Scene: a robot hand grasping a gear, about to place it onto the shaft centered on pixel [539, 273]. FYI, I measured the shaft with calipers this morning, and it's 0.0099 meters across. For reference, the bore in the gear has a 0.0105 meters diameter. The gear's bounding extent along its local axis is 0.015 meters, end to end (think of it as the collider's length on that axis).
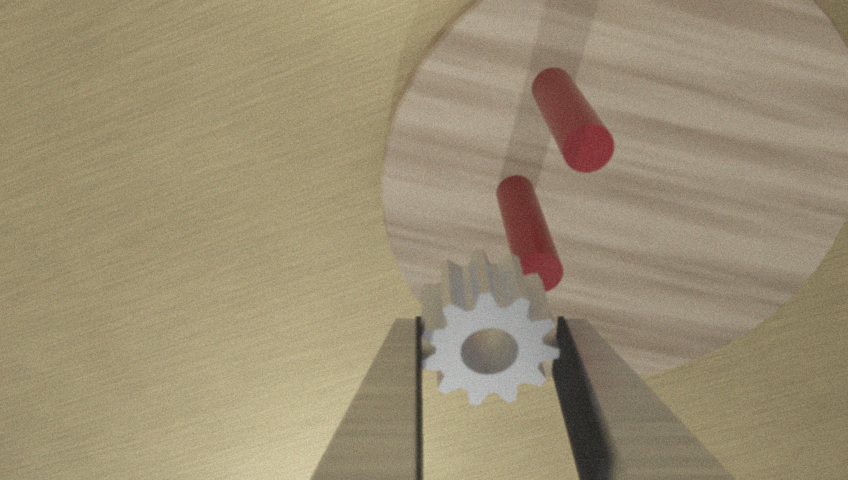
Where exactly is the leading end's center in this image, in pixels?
[482, 304]

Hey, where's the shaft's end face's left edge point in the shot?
[516, 278]

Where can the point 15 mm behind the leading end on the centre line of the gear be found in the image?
[489, 350]

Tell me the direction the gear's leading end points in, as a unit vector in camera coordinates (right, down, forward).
[0.00, -0.48, 0.88]

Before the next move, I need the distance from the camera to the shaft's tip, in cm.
15.2 cm

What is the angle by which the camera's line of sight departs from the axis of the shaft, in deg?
33 degrees

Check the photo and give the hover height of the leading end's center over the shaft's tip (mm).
9 mm

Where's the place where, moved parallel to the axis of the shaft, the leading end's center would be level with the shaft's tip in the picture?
[478, 280]

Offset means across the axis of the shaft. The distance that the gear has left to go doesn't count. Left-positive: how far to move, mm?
-13 mm

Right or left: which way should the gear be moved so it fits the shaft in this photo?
right

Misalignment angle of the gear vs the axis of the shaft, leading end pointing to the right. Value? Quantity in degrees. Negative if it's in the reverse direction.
0

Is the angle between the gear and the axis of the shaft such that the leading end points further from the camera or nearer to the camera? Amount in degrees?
0 degrees
